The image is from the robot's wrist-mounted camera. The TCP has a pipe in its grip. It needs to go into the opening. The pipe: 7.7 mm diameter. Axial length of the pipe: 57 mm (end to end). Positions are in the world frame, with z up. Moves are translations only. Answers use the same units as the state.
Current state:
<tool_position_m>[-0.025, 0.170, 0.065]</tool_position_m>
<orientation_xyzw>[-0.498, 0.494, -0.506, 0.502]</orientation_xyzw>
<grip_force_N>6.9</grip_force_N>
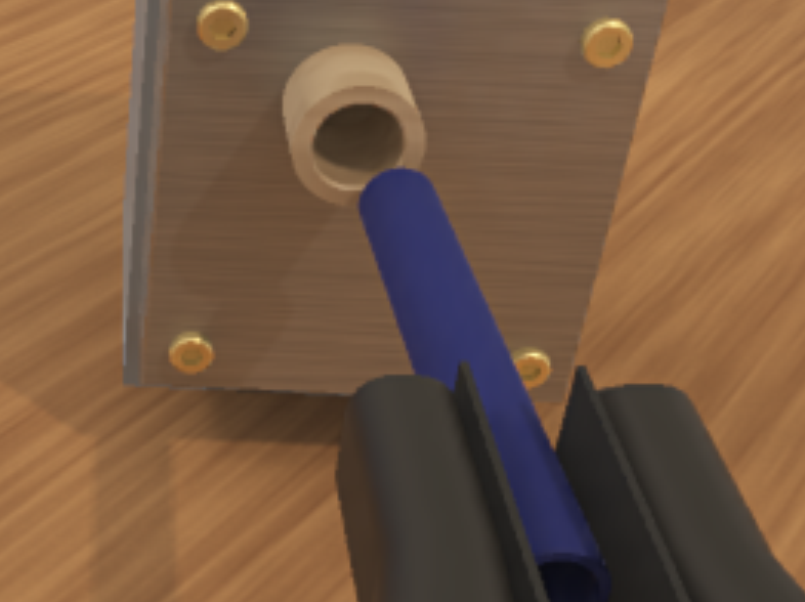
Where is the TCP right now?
[-0.025, 0.170, 0.065]
